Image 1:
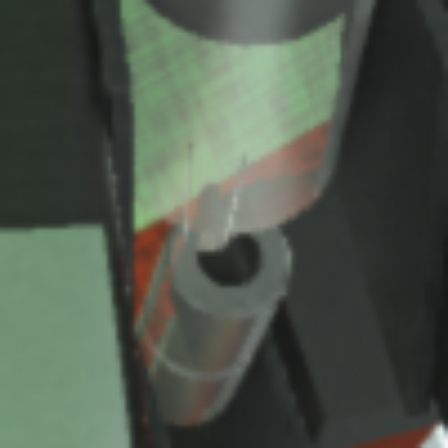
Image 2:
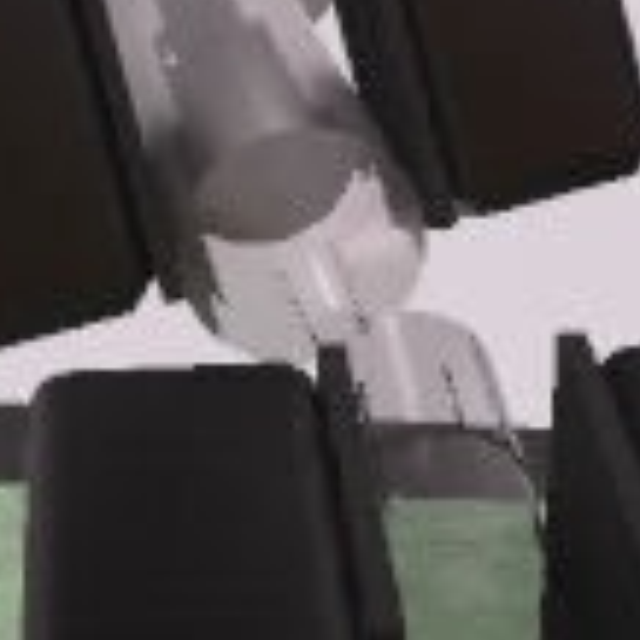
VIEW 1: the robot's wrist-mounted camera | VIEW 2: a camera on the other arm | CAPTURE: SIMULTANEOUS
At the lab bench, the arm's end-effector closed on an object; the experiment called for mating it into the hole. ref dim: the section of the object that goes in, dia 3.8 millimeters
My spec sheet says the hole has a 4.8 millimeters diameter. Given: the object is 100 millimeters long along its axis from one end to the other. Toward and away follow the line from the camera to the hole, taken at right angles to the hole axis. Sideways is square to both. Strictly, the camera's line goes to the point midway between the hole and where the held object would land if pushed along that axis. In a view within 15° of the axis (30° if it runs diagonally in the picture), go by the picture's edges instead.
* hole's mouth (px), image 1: [229, 255]
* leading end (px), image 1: [206, 231]
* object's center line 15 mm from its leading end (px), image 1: [222, 111]
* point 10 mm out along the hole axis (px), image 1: [255, 194]
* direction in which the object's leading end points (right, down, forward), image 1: [-0.01, 0.62, 0.79]
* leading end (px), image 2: [340, 333]
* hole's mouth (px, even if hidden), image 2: [405, 387]
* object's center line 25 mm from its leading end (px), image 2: [272, 182]
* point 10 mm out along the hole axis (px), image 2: [382, 297]
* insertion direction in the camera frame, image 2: [0.04, 0.49, -0.87]
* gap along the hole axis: 6 mm
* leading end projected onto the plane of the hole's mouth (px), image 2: [351, 387]
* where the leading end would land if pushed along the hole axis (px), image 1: [193, 266]

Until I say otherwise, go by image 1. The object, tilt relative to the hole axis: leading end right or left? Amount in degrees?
7° right

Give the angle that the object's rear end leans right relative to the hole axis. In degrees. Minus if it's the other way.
-7

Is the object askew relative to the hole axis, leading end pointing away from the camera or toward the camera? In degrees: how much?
2° toward

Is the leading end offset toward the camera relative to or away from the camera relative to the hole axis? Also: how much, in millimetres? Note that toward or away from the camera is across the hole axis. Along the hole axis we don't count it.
2 mm toward

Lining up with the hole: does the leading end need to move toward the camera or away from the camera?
away

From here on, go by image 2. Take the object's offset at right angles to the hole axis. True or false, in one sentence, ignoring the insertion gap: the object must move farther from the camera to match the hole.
True, it must move farther from the camera.

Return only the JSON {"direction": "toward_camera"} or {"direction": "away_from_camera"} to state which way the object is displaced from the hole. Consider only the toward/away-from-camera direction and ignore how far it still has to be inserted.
{"direction": "toward_camera"}

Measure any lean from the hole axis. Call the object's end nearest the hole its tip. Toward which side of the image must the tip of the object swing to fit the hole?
Left

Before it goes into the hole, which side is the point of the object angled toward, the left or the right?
It's angled toward the right.

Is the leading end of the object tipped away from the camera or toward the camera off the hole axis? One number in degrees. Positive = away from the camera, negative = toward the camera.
-5

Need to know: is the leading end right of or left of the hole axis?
left
